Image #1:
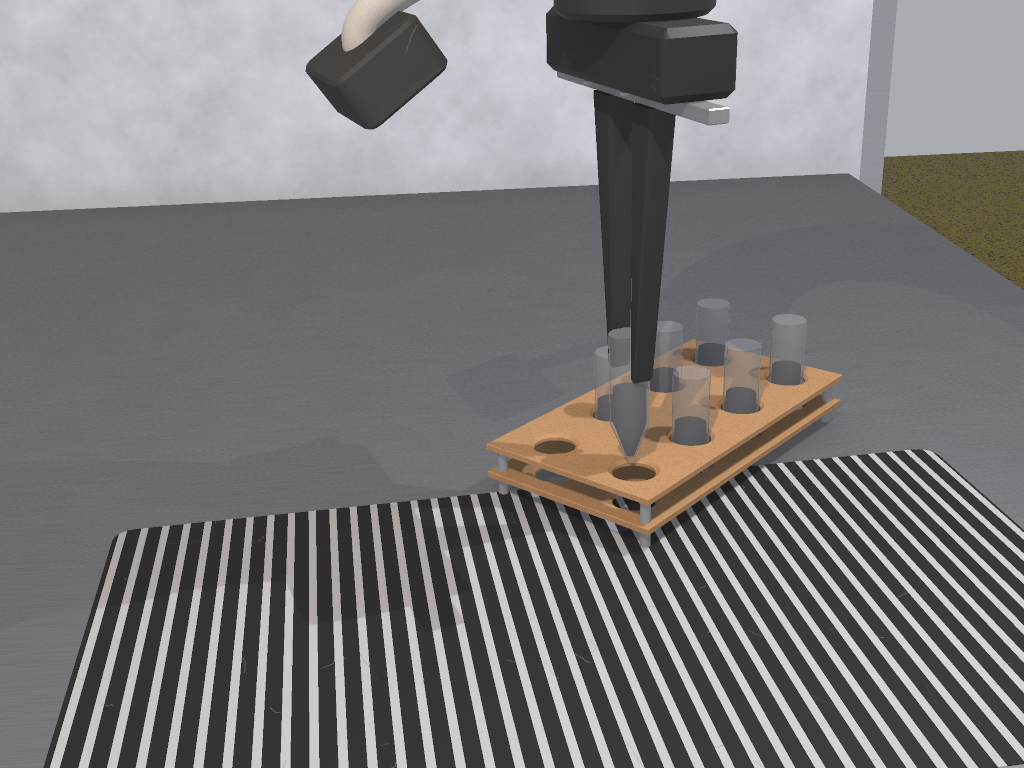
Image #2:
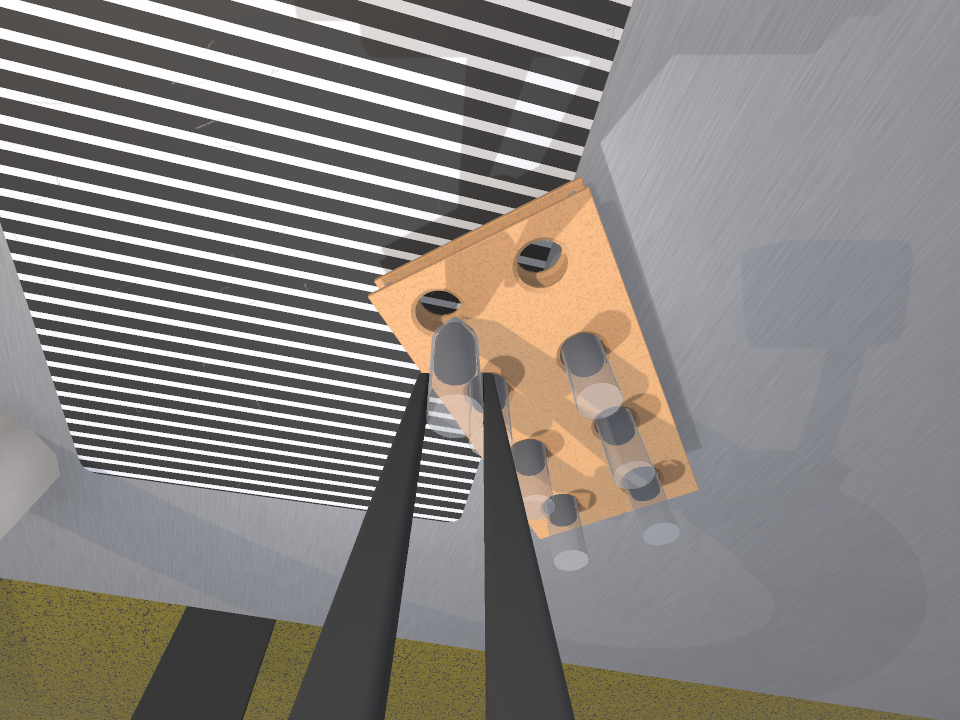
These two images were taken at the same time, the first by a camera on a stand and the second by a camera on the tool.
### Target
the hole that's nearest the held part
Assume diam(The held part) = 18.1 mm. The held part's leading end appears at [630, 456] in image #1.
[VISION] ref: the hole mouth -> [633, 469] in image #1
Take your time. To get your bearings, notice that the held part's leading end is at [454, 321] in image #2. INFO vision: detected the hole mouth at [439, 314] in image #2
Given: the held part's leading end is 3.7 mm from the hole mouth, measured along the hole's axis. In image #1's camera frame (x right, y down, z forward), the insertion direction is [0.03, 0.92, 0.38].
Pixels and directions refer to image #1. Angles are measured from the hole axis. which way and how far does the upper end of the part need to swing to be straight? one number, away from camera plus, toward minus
-2°
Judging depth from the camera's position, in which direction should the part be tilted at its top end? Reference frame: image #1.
Toward the camera's position
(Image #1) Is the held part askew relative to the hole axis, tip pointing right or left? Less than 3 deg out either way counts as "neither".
neither
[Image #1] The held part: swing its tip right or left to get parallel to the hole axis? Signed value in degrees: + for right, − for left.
-1
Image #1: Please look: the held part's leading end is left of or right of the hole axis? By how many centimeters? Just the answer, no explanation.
0.18 cm left
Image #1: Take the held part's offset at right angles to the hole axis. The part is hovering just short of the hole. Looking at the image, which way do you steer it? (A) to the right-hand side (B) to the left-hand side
A
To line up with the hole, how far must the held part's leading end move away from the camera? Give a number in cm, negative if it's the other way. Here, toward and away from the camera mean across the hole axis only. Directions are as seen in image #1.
-0.65
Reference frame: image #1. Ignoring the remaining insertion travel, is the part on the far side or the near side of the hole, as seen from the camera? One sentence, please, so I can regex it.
It is on the far side.
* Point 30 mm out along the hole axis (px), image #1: [634, 410]
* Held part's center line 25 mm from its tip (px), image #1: [629, 406]
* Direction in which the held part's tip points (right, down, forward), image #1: [0.05, 0.94, 0.35]
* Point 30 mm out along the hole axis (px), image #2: [434, 353]
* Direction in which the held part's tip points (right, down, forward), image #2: [-0.05, -0.56, 0.83]
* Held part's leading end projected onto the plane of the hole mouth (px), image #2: [455, 317]
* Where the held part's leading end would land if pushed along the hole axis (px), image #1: [630, 463]
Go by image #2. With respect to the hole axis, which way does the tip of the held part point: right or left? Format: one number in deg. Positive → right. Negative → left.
-2
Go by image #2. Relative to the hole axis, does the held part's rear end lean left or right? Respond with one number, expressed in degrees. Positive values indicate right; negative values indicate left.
2
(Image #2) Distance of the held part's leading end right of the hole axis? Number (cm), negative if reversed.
0.67
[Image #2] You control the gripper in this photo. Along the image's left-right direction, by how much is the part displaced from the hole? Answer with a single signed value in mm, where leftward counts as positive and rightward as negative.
-6.7 mm
